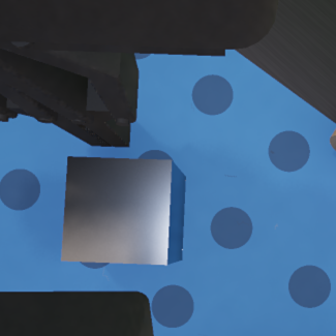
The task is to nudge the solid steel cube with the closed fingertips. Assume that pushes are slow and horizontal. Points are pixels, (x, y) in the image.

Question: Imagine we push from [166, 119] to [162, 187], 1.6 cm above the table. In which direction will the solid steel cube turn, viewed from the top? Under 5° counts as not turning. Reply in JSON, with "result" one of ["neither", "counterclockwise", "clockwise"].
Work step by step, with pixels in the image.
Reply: In the image, it goes mostly down.
The center of mass is at [130, 213].
The push's line passes right of the center of mass.
Pushing down, right of the center of mass, turns it clockwise.
Answer: {"result": "clockwise"}
